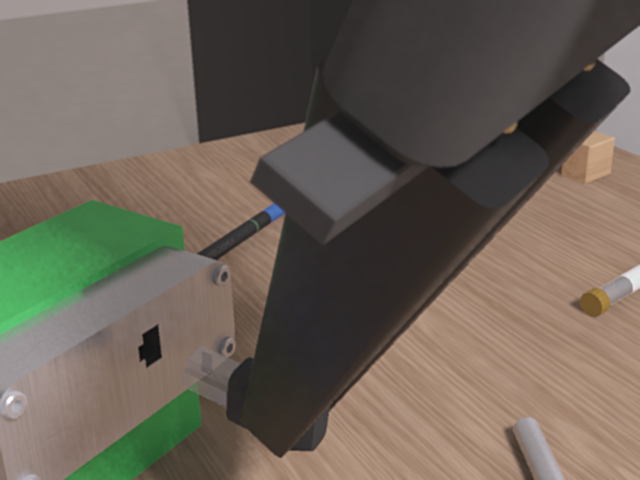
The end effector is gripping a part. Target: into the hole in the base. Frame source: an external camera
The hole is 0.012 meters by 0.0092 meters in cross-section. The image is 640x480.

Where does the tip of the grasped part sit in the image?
(193, 366)
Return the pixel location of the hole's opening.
(152, 346)
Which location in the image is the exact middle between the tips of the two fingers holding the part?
(283, 419)
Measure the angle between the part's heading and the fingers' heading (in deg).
72
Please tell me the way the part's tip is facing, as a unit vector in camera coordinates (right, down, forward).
[-0.87, -0.35, 0.36]
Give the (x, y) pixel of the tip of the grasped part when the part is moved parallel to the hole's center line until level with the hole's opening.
(143, 346)
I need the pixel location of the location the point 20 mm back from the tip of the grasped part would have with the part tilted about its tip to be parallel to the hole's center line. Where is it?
(249, 388)
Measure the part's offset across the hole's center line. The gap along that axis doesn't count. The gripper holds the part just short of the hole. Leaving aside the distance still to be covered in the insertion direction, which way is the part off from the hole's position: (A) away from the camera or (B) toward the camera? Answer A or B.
B
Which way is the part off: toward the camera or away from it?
Toward the camera, 3.8 mm.
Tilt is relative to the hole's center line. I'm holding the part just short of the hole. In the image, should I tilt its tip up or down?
Down
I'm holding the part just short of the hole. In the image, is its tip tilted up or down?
Up
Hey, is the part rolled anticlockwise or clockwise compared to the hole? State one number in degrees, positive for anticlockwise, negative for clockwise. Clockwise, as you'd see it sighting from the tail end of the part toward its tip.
4
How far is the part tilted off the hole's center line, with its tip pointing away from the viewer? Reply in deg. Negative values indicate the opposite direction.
-11
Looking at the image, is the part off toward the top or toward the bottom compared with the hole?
It's off toward the bottom of the image.
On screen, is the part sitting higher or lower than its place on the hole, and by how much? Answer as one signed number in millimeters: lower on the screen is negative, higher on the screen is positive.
-1.1 mm
